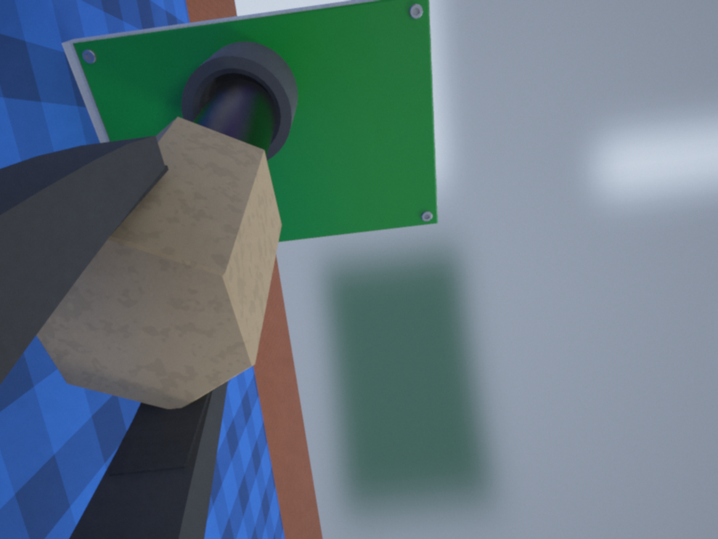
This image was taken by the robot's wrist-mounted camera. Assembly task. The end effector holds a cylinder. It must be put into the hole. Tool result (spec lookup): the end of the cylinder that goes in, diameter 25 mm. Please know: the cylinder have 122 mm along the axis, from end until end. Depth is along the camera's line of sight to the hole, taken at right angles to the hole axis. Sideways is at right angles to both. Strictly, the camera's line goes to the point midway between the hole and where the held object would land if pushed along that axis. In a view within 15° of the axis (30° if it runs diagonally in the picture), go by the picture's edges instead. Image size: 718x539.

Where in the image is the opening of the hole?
[236, 114]

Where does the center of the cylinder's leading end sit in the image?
[243, 112]

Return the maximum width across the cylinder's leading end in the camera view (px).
60 px

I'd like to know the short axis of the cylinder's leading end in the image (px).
53 px

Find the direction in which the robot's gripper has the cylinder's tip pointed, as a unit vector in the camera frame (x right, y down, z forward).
[-0.02, -0.58, 0.81]

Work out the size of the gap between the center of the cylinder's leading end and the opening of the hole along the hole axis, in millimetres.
2.6 mm

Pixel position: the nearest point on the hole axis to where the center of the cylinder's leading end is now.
[235, 116]

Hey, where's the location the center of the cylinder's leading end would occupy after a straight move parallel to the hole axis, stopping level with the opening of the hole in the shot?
[244, 110]

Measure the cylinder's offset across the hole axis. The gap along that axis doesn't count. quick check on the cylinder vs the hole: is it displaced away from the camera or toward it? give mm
toward the camera, 2.9 mm

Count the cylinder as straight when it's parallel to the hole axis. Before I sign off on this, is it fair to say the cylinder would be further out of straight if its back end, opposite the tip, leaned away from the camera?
Yes

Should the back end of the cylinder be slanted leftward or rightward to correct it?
It should be slanted leftward.

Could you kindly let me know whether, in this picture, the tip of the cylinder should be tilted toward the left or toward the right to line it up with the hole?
The tip should be tilted toward the right.
